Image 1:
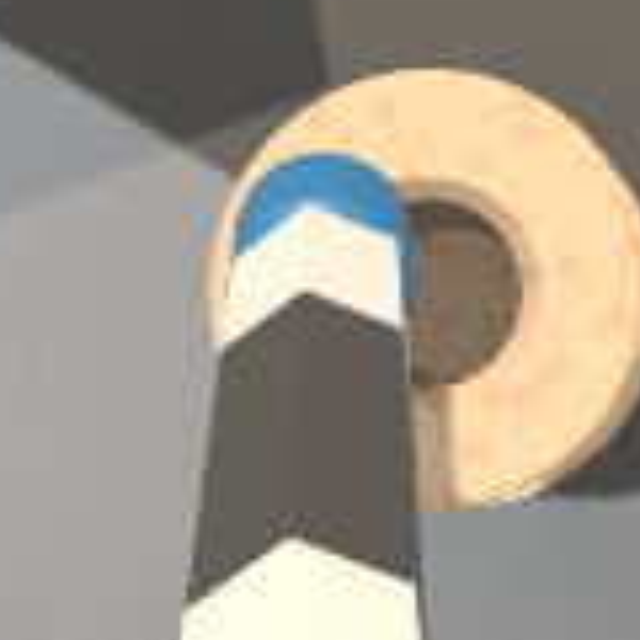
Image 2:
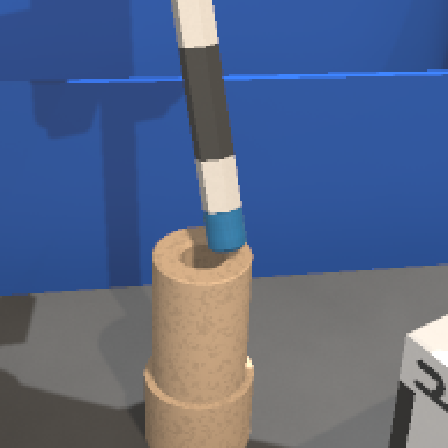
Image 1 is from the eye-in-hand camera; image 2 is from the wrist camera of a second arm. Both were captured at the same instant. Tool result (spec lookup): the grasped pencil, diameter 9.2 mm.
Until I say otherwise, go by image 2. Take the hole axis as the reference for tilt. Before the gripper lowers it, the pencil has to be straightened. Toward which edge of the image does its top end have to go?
Right
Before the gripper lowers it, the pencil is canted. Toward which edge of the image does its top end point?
Left
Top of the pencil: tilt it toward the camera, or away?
Toward
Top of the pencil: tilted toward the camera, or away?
Away
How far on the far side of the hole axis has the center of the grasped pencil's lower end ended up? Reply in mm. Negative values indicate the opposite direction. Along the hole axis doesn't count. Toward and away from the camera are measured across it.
-1.6
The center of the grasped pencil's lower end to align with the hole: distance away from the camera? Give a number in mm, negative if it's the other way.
1.6
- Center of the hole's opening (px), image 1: [425, 293]
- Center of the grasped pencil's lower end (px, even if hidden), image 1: [323, 233]
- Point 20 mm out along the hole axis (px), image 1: [399, 284]
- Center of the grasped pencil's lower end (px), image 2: [227, 247]
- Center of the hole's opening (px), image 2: [202, 253]
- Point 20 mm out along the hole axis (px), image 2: [204, 181]
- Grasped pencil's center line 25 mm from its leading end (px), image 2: [212, 144]
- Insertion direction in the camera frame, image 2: [-0.09, 0.84, 0.54]
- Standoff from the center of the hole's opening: 3.0 mm
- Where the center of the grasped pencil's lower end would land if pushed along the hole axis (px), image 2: [227, 258]
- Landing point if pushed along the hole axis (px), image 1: [328, 235]
